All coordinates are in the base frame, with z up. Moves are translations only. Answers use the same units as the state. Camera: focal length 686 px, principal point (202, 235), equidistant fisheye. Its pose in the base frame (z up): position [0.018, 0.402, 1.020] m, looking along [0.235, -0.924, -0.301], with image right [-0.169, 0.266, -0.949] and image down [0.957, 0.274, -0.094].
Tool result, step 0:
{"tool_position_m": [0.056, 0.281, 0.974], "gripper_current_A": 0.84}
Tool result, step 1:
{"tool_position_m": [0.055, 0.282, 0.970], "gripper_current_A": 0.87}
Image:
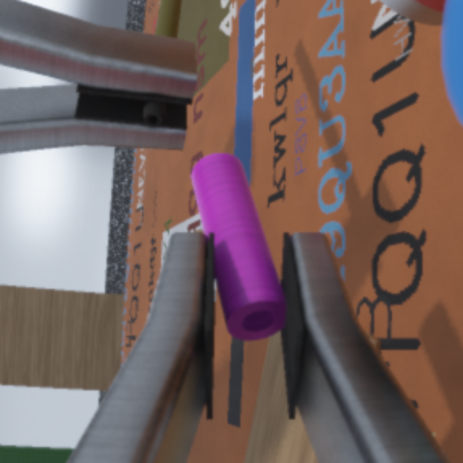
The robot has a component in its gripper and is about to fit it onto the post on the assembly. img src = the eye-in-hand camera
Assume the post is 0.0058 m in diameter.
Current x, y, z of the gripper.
[0.055, 0.282, 0.970]
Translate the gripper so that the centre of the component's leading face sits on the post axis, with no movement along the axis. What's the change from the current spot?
[0.005, -0.006, 0.015]
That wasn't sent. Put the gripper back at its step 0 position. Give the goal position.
[0.056, 0.281, 0.974]
